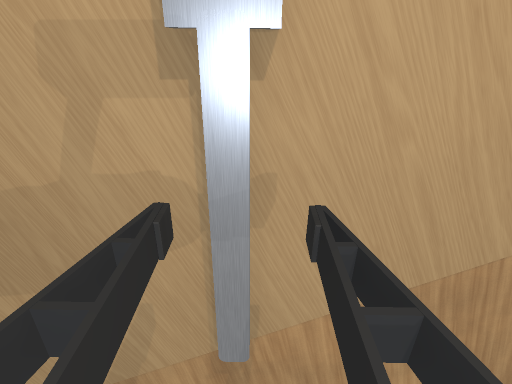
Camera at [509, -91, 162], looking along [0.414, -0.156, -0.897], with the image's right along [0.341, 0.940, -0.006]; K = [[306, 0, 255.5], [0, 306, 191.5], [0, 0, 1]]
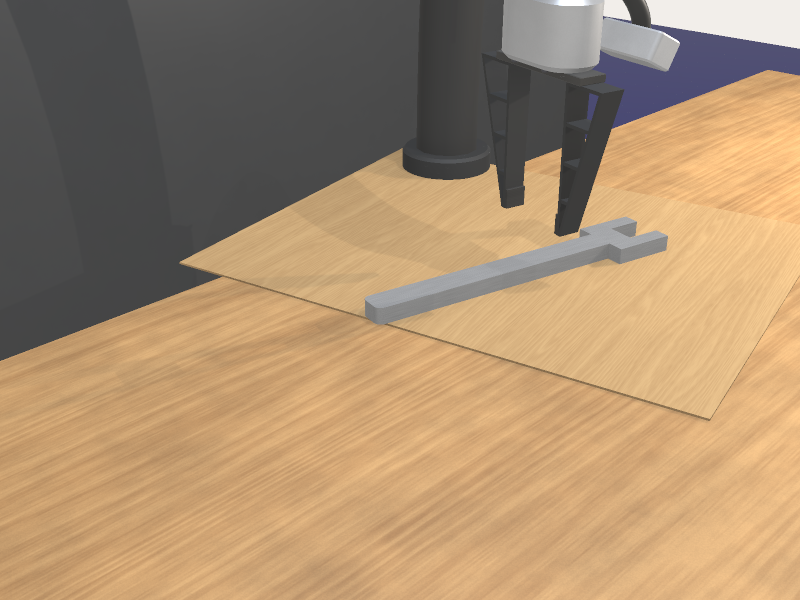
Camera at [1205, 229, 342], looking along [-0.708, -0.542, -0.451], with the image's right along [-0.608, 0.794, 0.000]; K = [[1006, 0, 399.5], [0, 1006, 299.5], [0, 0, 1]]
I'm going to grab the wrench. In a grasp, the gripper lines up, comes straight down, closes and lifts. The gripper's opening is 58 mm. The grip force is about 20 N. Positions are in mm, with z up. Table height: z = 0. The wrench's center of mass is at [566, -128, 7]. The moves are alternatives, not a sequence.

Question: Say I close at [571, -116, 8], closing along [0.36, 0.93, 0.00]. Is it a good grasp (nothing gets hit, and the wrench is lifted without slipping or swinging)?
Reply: Yes

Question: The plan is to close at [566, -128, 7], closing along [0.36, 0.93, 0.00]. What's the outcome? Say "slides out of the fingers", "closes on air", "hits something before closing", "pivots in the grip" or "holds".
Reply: holds

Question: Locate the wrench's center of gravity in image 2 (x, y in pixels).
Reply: [531, 265]

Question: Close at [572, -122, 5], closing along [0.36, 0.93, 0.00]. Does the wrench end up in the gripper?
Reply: Yes.

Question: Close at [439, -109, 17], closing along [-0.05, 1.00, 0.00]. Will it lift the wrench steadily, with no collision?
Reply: No

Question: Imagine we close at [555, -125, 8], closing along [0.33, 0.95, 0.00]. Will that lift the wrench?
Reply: Yes
